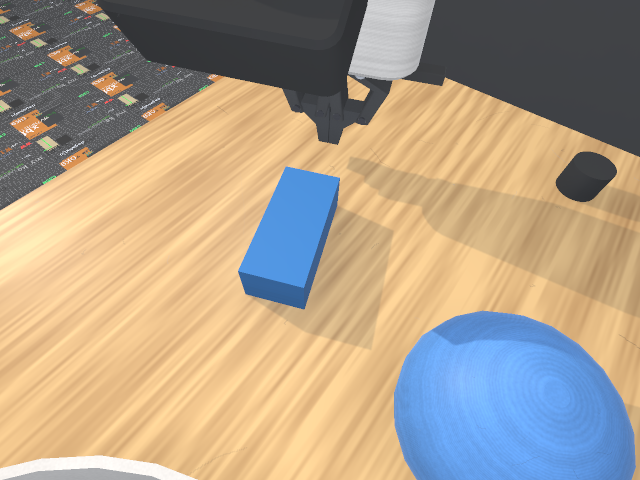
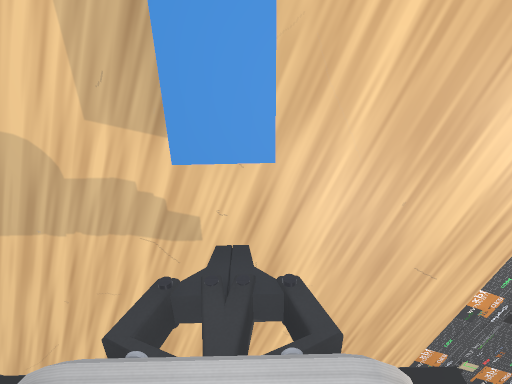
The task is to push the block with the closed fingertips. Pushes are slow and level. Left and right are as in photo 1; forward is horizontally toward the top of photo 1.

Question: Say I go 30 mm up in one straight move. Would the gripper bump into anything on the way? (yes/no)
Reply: no
